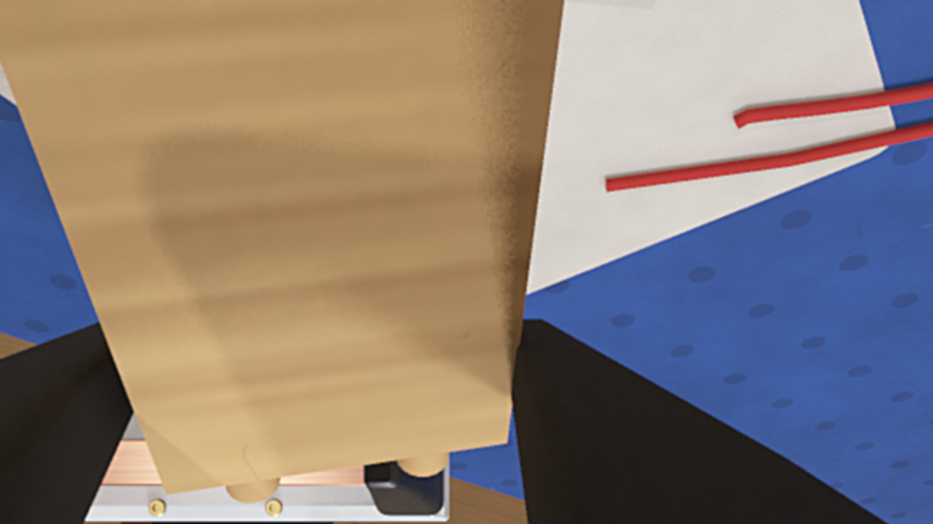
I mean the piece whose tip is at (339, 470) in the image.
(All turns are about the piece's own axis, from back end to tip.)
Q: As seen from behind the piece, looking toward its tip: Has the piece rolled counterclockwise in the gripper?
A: Yes
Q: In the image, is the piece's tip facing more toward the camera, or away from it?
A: Away
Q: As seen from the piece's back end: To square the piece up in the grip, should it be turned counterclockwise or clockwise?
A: Clockwise
